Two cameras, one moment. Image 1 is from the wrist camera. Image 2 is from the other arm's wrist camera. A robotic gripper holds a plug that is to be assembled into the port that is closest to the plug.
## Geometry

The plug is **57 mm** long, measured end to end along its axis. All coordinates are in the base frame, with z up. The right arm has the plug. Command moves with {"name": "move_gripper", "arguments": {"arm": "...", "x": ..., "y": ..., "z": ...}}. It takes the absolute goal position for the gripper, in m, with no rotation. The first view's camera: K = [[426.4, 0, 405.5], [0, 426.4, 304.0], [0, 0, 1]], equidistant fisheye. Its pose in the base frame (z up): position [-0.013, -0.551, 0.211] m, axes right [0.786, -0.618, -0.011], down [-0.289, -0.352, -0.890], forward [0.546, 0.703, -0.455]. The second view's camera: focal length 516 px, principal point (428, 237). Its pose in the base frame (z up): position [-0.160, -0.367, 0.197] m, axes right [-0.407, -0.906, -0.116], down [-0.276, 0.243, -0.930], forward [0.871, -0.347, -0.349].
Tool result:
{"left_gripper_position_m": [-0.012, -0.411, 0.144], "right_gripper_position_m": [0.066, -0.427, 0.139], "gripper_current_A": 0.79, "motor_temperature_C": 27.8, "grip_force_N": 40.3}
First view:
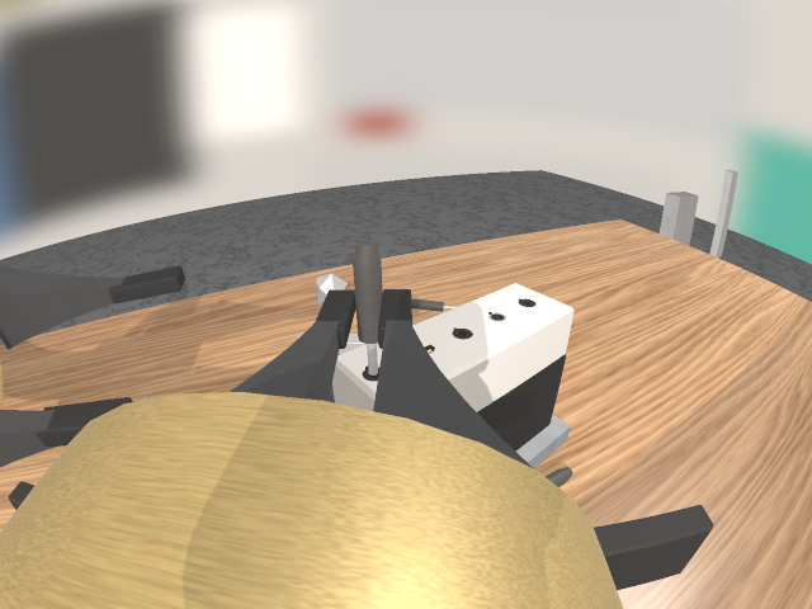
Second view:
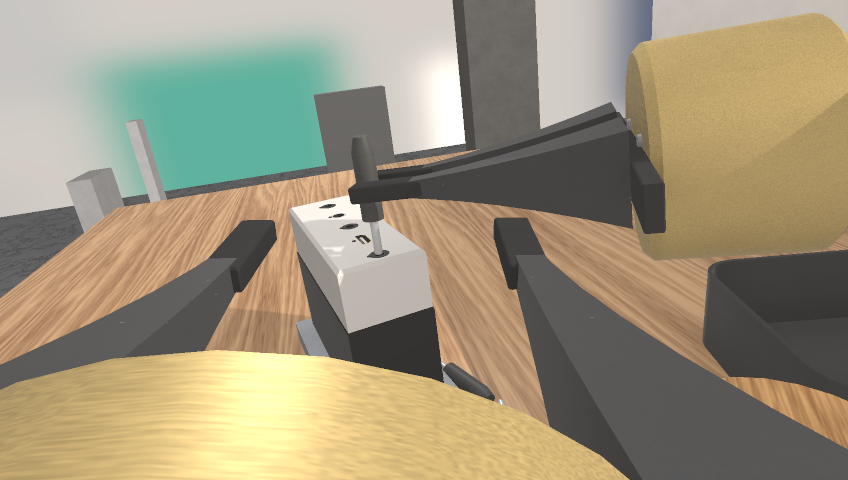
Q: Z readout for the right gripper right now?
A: 0.139 m
